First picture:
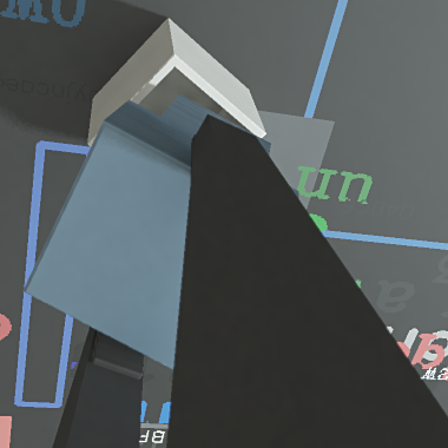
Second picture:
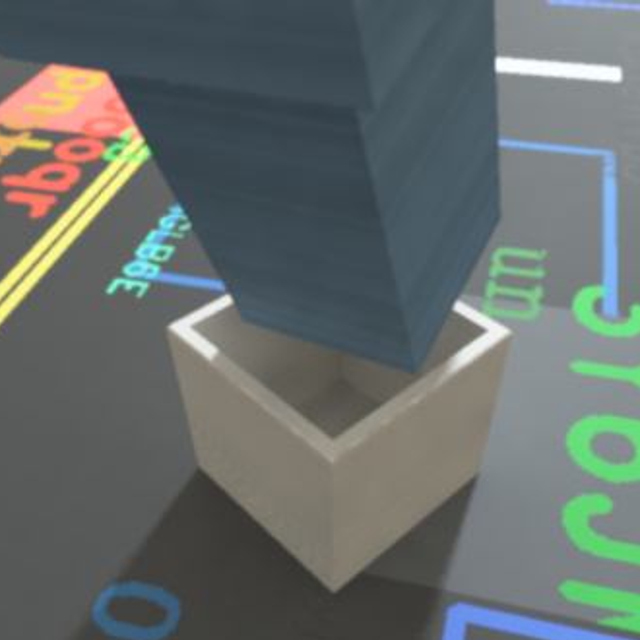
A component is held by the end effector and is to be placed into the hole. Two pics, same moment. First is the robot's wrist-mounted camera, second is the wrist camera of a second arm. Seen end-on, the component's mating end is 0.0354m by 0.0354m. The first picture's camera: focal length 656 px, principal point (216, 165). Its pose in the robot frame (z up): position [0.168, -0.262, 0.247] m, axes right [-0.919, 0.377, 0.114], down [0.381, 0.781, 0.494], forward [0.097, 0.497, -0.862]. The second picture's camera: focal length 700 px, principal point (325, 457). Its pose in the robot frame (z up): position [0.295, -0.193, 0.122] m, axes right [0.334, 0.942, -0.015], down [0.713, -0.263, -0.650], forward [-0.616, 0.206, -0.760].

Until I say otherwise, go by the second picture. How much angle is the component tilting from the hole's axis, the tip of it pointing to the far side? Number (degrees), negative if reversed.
14
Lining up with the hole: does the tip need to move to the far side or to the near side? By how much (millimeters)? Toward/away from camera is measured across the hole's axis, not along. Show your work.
The second picture: tip at (370, 270), hole at (337, 328)
The first picture: tip at (202, 161), hole at (178, 139)
Let g be the gap along the axis, d the offset away from the second picture's camera, and s the offset to the right in the second picture
s ≈ 5.8 mm
In the second picture it looks 10.3 mm out along the axis: 0.78 g + 0.63 d - 0.02 s = 10.3
In the first picture it looks 7.4 mm across the axis (right is positive): 1.0 d - 0.08 s = 7.4
Solving: g = 7.0 mm, d = 7.9 mm
Answer: 7.9 mm to the near side
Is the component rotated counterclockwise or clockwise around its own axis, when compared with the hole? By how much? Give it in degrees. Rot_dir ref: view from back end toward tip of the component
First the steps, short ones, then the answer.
Across its tip, its midline runs from (289, 250) to (461, 293)
Matched to the hole, that would run from (305, 231) to (444, 315)
So it's rolled about 17° counterclockwise
Answer: 17° counterclockwise
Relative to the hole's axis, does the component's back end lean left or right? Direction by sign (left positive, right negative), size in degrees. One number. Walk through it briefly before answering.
Tip at (370, 270)
30 mm back along its center line: (332, 131)
If it were straight, that would be at (377, 100)
The difference has a component of 44.0 px left
At about 6.78 px/mm, that's 44.0 / 6.78 = 6.5 mm
Its back end leans asin(6.5 / 30) = 13° that way, so its tip points right
Answer: 13
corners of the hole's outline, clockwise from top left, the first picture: (174, 66), (254, 134), (180, 204), (99, 144)
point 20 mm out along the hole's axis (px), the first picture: (181, 167)
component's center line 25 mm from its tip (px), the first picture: (190, 185)
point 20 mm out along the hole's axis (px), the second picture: (337, 230)
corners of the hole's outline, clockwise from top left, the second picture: (188, 326), (341, 243), (489, 330), (332, 440)
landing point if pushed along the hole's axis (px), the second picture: (369, 302)
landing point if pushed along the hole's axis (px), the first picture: (200, 152)
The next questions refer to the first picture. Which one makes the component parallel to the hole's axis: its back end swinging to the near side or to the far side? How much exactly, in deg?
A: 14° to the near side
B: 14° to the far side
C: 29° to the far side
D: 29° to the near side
B
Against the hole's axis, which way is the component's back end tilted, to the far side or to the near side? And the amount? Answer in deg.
14° to the near side
